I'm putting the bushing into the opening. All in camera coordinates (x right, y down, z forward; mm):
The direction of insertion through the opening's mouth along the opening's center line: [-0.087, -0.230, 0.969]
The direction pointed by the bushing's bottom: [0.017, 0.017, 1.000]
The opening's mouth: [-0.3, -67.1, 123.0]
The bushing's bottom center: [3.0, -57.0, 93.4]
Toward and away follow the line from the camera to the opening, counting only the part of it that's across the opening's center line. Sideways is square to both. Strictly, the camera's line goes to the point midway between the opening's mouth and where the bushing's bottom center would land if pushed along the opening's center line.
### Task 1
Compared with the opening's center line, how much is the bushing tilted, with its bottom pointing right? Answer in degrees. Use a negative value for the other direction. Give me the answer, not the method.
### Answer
10

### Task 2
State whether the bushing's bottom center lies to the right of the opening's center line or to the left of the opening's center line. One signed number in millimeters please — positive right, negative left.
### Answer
1.5

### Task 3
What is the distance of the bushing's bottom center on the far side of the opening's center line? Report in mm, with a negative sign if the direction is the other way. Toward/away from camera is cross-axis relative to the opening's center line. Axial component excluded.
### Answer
-2.7

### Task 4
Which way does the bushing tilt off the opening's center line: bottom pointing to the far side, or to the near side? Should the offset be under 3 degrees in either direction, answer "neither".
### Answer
Near side
